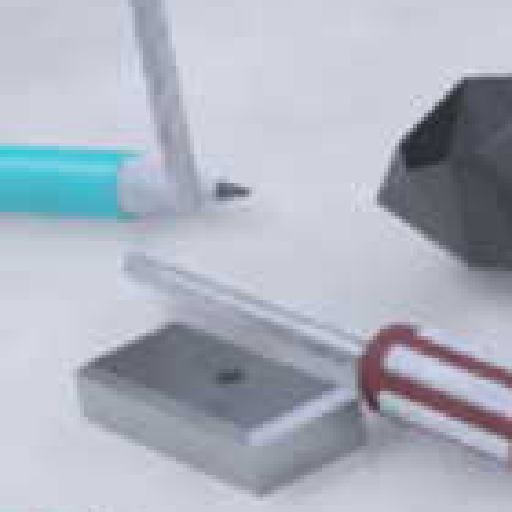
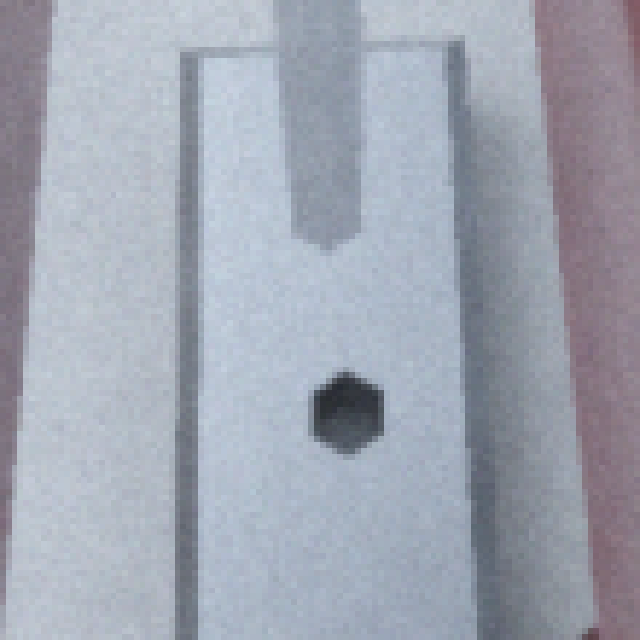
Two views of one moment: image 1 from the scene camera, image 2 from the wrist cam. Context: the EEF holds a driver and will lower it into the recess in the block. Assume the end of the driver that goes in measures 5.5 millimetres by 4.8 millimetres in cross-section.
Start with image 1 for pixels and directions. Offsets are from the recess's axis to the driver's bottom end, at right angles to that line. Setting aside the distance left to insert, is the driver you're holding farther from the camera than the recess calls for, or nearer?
Farther

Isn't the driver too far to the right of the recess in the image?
No

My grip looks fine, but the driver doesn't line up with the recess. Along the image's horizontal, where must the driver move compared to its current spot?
To the right of it.
